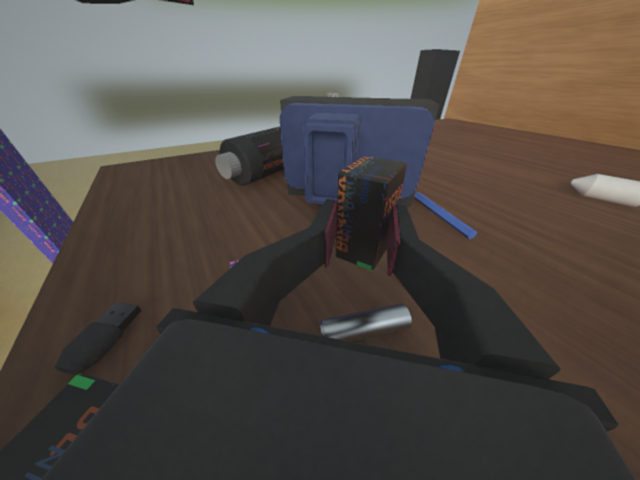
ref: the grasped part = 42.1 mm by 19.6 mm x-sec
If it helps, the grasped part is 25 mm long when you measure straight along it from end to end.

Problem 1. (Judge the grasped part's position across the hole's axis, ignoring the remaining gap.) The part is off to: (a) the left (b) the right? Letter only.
b

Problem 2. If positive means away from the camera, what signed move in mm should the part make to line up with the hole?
+9.2 mm

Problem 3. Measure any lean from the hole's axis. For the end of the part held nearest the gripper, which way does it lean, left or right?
left

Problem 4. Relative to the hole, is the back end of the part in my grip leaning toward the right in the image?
No
